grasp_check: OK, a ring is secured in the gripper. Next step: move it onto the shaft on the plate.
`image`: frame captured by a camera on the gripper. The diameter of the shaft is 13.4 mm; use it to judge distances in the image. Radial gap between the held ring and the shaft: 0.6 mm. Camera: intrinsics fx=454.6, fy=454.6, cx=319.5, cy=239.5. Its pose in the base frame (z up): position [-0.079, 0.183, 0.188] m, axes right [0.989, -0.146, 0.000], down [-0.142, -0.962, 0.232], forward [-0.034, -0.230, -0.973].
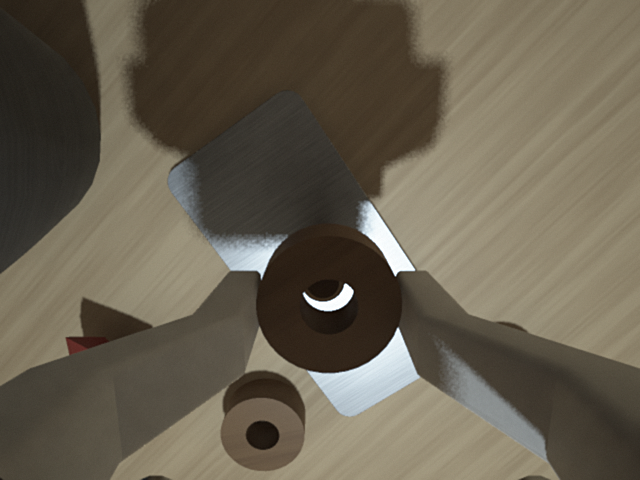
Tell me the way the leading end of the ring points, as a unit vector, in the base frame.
[0.00, 0.00, -1.00]
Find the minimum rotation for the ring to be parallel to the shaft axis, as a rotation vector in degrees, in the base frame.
[0, 0, 0]
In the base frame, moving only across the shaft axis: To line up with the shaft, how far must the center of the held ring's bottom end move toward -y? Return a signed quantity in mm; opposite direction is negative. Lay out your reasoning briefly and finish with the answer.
Move to the right ≈ -1.5 mm, along [0.99, -0.11, 0.00]
Move further from the camera ≈ 1.1 mm, along [-0.11, -0.99, 0.00]
y: -1.5 × -0.11 + 1.1 × -0.99 = -0.9 mm
Final answer: 0.9
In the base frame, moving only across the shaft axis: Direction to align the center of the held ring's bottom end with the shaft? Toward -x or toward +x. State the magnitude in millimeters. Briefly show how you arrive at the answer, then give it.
Move to the right ≈ -1.5 mm, along [0.99, -0.11, 0.00]
Move further from the camera ≈ 1.1 mm, along [-0.11, -0.99, 0.00]
x: -1.5 × 0.99 + 1.1 × -0.11 = -1.6 mm
Final answer: -x, 1.6 mm
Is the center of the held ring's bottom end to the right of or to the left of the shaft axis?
Right
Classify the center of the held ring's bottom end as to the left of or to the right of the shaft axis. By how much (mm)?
Right, 1.5 mm
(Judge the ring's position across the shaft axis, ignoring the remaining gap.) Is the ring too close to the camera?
Yes.
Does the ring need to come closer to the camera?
No.
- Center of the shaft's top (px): x=322, y=283
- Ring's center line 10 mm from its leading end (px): x=328, y=298
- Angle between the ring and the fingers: 0°
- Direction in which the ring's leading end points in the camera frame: [0.00, -0.23, 0.97]
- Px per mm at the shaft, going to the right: 3.4
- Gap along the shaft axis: 6.1 mm
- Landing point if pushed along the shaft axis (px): x=327, y=279
